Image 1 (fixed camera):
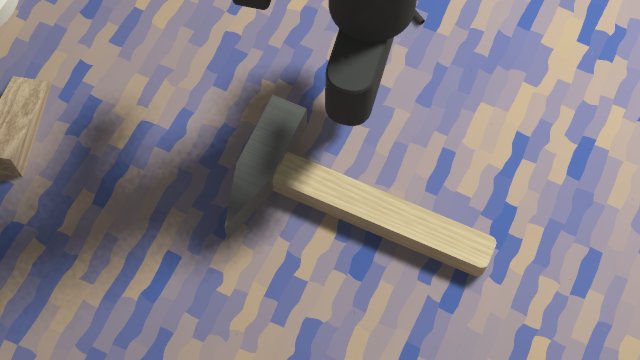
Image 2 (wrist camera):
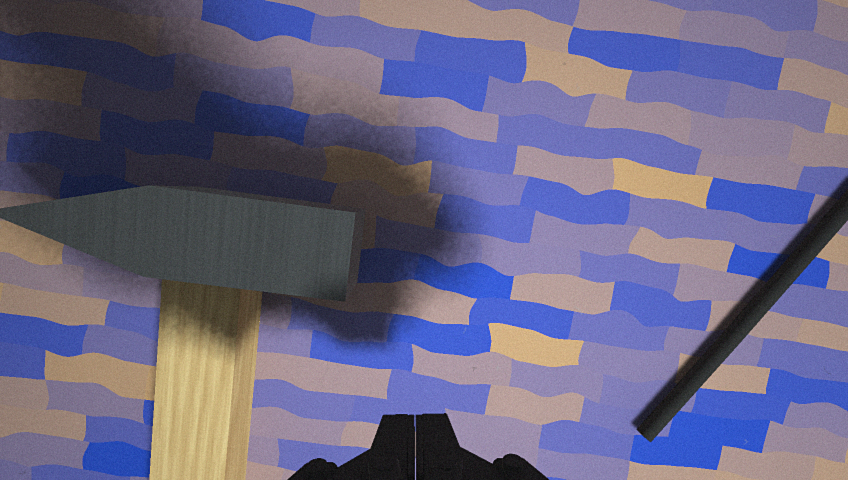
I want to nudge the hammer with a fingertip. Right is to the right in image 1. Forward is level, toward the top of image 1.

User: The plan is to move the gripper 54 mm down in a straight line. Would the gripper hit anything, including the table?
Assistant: Yes.
